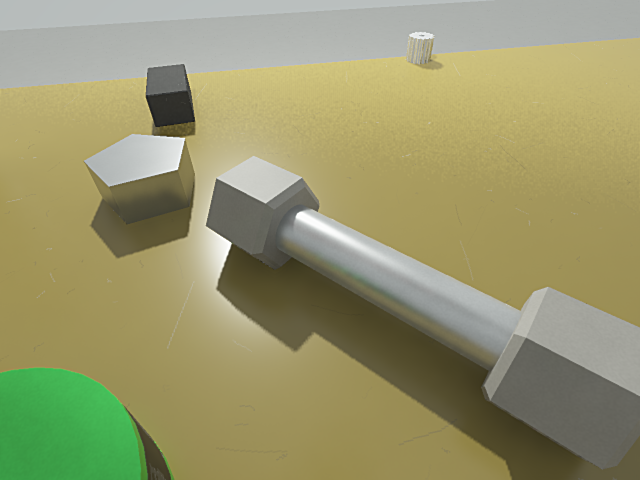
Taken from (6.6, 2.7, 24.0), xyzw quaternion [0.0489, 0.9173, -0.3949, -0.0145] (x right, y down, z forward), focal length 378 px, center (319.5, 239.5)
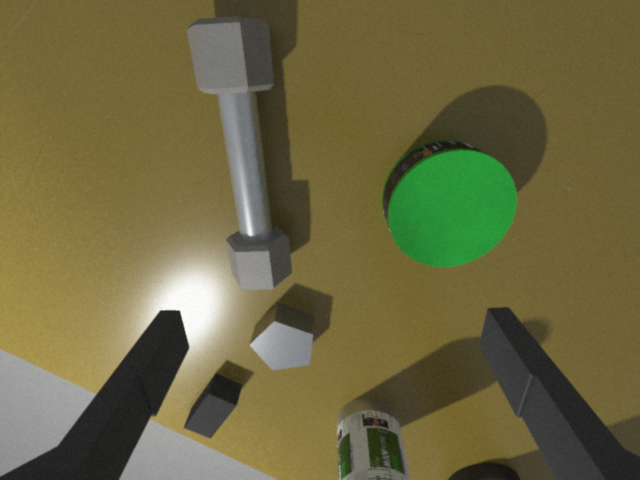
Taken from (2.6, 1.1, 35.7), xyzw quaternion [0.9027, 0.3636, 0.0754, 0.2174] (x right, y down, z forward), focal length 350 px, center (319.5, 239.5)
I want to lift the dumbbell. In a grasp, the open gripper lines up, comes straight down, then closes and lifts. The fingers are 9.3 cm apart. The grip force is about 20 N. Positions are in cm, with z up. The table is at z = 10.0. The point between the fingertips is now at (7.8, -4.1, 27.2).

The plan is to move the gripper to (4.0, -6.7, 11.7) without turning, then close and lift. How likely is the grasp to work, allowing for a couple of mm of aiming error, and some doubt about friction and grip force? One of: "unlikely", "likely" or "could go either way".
likely

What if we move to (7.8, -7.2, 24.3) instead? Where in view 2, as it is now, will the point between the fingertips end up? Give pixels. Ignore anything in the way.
(278, 323)

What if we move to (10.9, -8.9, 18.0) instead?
(312, 298)

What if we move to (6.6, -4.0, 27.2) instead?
(304, 305)

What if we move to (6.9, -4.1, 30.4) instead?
(302, 402)

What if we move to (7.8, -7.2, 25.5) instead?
(275, 343)

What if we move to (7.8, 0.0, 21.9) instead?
(401, 185)

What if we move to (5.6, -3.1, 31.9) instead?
(280, 412)

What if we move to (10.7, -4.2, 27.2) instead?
(390, 376)
